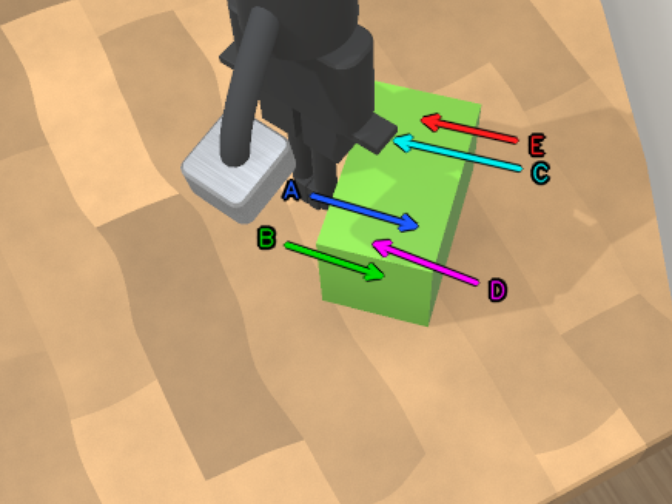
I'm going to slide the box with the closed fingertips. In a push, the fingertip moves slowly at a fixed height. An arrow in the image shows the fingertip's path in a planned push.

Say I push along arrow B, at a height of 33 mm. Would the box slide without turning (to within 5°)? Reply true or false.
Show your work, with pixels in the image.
The push goes from (287, 245) to (380, 275).
In the image, it goes mostly right.
The center of mass is at (401, 203).
The push's line passes below the center of mass.
Pushing right, below the center of mass, turns it counterclockwise.
Answer: false
